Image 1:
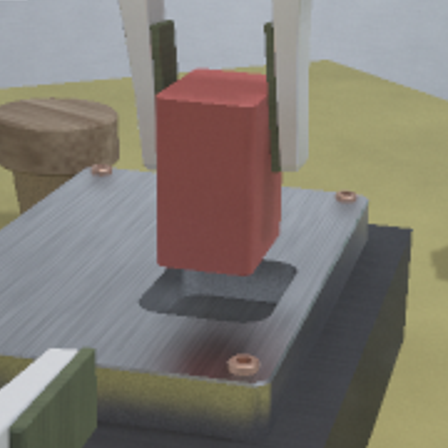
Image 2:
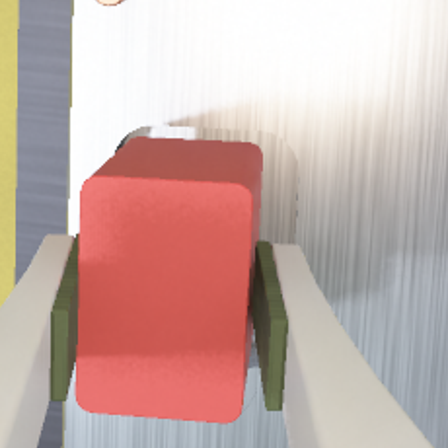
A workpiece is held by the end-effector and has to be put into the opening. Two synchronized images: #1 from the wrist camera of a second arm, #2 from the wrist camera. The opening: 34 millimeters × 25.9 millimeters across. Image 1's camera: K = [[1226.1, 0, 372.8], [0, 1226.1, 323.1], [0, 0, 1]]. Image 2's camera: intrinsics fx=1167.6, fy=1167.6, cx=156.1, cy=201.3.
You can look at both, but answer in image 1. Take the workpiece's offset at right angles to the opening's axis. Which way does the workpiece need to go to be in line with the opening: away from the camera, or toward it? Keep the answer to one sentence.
It needs to go away from the camera.

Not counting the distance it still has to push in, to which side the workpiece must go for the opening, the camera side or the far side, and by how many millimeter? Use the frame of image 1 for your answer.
To the far side, 3.7 mm.

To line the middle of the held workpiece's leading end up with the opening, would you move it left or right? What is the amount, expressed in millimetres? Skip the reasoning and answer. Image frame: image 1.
right, 0.1 mm

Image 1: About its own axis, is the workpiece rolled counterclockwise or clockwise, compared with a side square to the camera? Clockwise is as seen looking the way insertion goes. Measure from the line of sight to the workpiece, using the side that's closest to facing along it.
clockwise
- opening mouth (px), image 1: (221,285)
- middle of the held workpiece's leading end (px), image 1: (221,248)
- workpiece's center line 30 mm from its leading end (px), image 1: (223,94)
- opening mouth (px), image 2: (201,248)
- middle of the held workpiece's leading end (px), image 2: (189,237)
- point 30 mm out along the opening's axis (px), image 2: (179,306)
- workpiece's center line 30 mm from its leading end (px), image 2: (163,297)
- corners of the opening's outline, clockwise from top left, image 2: (113,123), (301,132), (287,370), (106,357)
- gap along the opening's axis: 9.2 mm
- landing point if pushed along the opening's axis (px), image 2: (196,223)
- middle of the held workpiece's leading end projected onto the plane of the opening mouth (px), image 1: (220,292)

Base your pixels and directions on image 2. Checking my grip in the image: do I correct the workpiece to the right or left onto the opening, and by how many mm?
Right, 0.8 mm

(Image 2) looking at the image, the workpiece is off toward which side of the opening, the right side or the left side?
the left side

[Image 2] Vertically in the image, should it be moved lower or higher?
Lower

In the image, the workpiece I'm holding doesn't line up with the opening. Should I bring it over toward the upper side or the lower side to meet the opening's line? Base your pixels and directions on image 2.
lower
